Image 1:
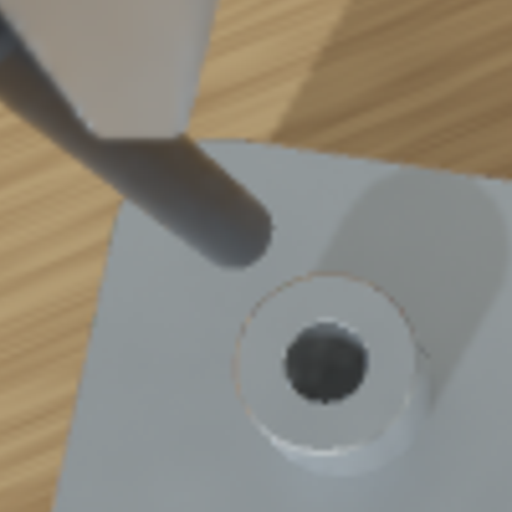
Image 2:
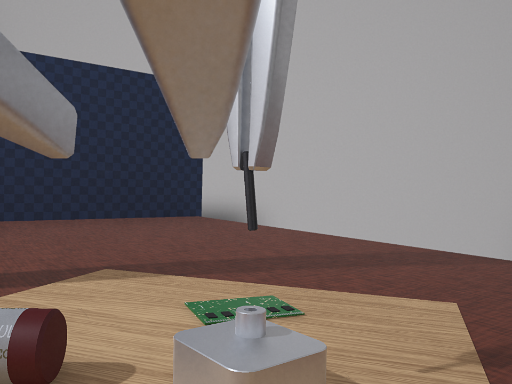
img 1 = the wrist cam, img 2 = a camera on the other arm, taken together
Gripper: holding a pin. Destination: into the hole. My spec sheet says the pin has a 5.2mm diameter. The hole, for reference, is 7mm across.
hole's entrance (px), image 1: (325, 362)
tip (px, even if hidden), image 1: (237, 234)
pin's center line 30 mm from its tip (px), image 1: (64, 90)
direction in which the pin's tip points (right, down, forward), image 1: [0.13, 0.22, 0.97]
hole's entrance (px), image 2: (251, 309)
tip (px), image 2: (252, 230)
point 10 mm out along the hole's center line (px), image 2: (251, 290)
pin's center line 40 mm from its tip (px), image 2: (247, 154)
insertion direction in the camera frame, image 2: [-0.02, 1.00, 0.02]
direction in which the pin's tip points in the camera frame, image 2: [0.07, 0.99, -0.07]
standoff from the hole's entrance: 41.0 mm
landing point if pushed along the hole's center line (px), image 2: (251, 309)
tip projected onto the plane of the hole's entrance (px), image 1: (321, 356)
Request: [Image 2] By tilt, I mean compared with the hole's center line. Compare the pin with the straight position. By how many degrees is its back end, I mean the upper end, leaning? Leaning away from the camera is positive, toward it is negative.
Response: +5°
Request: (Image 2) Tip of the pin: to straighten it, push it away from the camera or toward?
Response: Away
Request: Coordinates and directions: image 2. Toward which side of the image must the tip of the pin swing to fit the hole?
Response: Left
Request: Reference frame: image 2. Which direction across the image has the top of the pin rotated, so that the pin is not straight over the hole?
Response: Left
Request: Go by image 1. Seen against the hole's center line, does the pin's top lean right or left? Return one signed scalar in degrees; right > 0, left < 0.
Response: -8
